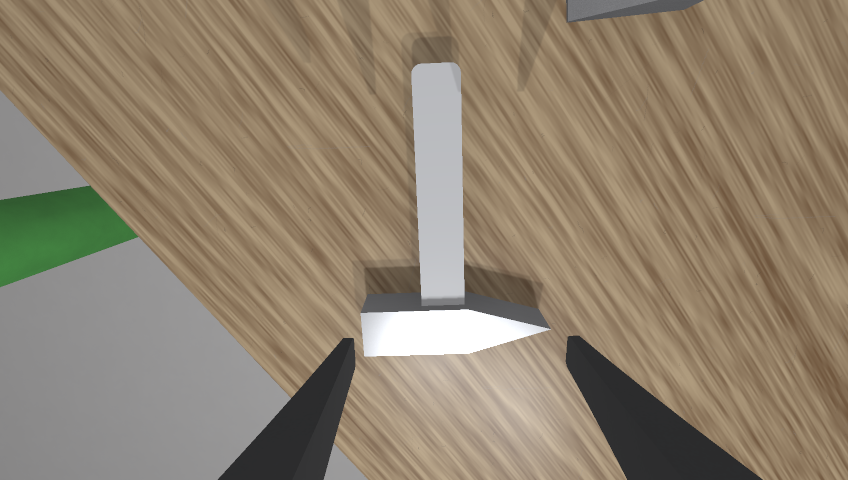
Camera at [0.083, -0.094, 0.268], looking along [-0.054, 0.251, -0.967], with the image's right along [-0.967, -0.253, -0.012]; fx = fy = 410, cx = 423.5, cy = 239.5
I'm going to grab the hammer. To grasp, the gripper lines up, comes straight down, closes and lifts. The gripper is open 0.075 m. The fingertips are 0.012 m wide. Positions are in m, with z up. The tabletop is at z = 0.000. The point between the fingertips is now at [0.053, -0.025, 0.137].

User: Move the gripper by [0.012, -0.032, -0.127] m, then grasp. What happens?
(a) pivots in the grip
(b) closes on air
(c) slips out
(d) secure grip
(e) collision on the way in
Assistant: a
